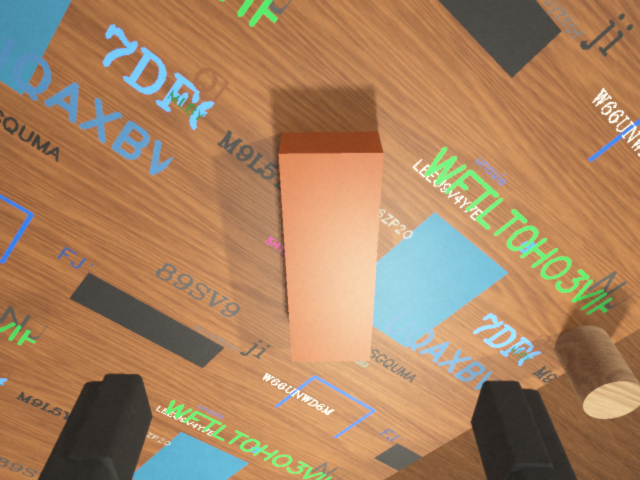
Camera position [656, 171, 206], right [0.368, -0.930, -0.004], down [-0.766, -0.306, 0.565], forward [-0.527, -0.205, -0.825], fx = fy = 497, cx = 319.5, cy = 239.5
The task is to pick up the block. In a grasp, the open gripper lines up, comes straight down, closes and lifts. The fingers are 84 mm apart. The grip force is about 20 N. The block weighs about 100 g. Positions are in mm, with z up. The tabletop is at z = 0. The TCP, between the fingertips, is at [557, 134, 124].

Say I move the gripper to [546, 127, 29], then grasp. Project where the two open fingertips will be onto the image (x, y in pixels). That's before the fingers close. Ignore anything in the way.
[224, 232] and [420, 236]

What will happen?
The fingers miss it, and close on air.

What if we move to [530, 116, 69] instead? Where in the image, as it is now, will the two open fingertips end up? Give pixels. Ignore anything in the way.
[225, 332] and [445, 336]

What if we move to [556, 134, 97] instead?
[172, 326] and [451, 331]

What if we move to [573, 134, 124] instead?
[161, 354] and [512, 360]

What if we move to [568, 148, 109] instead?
[120, 313] and [439, 319]
